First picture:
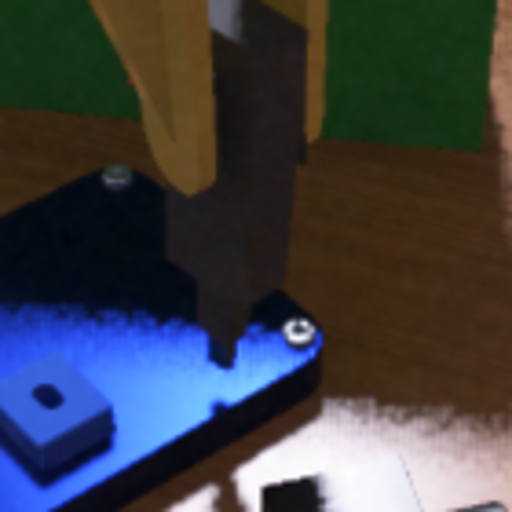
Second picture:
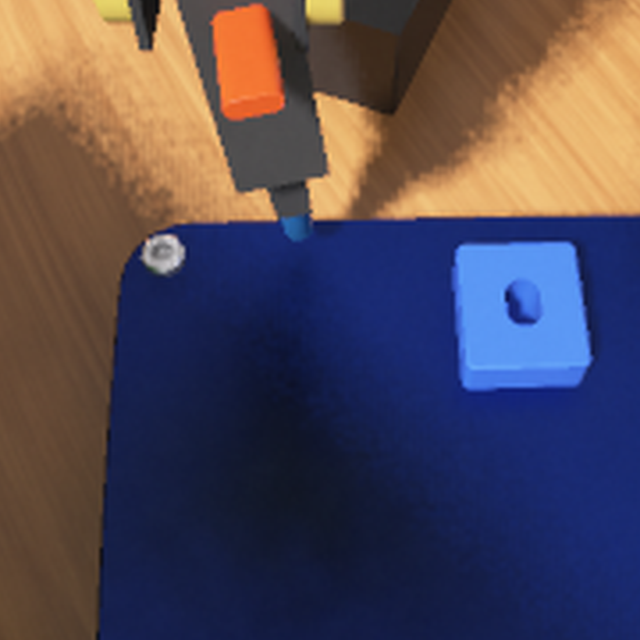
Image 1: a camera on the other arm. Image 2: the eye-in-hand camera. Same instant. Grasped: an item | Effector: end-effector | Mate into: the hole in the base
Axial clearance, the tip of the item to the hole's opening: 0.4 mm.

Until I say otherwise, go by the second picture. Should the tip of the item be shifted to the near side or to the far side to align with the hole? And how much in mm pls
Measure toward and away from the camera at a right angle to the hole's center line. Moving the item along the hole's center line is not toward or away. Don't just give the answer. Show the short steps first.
The second picture: leading end at x=298, y=221, hole at x=523, y=302
The first picture: leading end at x=221, y=360, hole at x=48, y=396
Let g be the gap along the axis, d the offset away from the second picture's camera, and s the offset to the right in the second picture
s ≈ -27.1 mm
In the second picture it looks 1.4 mm out along the axis: 0.49 g + 0.85 d + 0.2 s = 1.4
In the first picture it looks 0.6 mm out along the axis: 0.71 g - 0.67 d - 0.2 s = 0.6
Solving: g = 0.5 mm, d = 7.7 mm
So: 7.7 mm to the near side
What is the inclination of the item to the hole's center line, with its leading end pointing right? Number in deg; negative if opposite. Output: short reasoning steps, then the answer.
Leading end at x=298, y=221
30 mm back along its center line: x=254, y=49
If it were straight, that would be at x=286, y=54
The difference has a component of 32.6 px left
At about 10.3 px/mm, that's 32.6 / 10.3 = 3.2 mm
Its upper end leans asin(3.2 / 30) = 6° that way, so its leading end points right
So: 6
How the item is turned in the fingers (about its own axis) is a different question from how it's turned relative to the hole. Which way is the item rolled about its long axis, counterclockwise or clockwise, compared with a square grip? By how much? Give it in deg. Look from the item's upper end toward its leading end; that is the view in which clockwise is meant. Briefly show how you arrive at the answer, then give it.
Across its leading end, its midline runs from x=283, y=224 to x=312, y=218
Square in the fingers, that would run from x=283, y=222 to x=312, y=221
So it's rolled about 12° counterclockwise
So: 12° counterclockwise
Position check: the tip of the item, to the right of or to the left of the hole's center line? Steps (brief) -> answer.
Leading end at x=298, y=221, hole at x=523, y=302
Gap along the axis ≈ 0.4 mm
Pushed straight in, it lands at x=298, y=223
Its miss has a component of 232.7 px left
Scale that way ≈ 8.59 px/mm
Offset = 232.7 / 8.59 = 27.1 mm
So: Left
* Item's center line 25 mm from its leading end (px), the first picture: x=227, y=234
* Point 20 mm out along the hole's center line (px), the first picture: x=26, y=300
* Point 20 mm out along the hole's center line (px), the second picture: x=551, y=207
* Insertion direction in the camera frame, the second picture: [-0.04, 0.51, 0.86]
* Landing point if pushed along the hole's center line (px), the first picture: x=221, y=362
